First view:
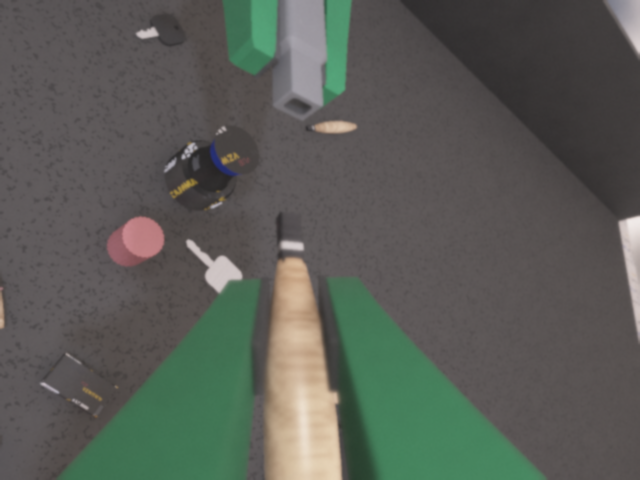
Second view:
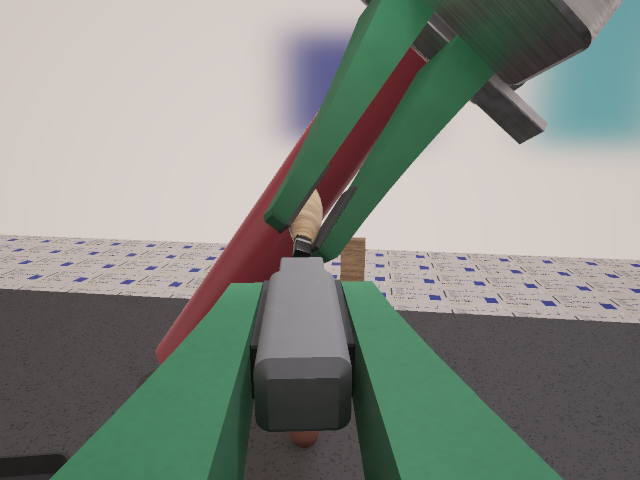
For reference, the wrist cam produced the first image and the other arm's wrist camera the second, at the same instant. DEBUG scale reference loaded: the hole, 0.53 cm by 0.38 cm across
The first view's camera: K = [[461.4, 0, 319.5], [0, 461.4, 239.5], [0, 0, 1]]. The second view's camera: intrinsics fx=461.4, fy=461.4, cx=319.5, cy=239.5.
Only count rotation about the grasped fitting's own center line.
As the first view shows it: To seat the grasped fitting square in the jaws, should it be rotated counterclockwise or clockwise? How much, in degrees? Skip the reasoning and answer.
counterclockwise, 20°

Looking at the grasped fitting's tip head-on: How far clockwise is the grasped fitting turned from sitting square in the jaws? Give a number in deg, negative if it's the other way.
-20

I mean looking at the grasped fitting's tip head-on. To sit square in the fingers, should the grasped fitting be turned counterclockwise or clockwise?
clockwise
